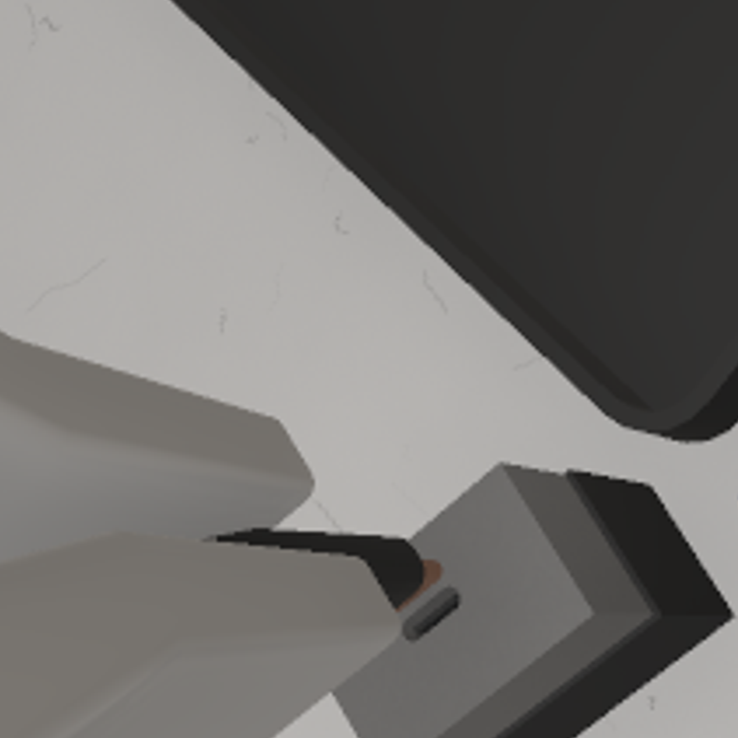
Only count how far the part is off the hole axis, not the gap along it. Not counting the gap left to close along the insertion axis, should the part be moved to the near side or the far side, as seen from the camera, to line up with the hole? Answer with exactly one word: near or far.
near
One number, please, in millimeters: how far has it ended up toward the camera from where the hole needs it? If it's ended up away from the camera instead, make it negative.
-1 mm
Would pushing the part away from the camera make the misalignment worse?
Yes
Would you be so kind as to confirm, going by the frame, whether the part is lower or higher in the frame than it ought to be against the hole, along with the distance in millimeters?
Higher, 3 mm
